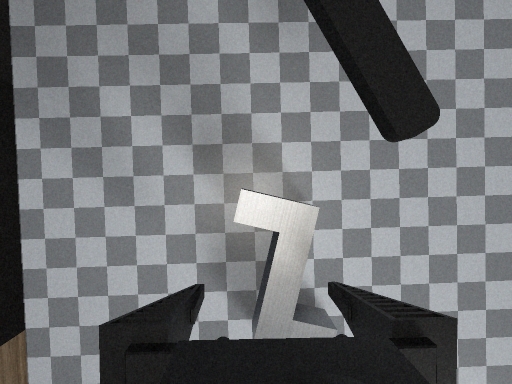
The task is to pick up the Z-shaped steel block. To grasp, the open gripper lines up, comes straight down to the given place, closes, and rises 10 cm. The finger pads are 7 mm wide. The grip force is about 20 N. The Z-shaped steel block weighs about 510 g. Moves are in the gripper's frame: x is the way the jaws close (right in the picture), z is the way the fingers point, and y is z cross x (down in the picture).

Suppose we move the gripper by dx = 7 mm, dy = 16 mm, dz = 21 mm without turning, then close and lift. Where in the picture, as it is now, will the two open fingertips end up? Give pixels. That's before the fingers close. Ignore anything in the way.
(221, 305) and (329, 303)

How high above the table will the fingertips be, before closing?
12 mm

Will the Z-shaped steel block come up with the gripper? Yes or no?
Yes

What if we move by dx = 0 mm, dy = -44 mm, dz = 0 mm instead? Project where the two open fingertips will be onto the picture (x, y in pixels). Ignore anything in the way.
(203, 205) and (327, 204)

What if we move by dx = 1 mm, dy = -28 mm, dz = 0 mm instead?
(205, 235) and (329, 234)

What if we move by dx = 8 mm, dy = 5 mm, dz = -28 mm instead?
(216, 323) and (363, 320)

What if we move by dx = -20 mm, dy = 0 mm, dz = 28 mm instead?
(177, 275) and (283, 273)

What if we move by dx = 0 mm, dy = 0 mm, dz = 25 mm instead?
(210, 276) and (317, 274)

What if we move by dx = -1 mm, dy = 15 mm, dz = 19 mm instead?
(207, 304) and (317, 302)
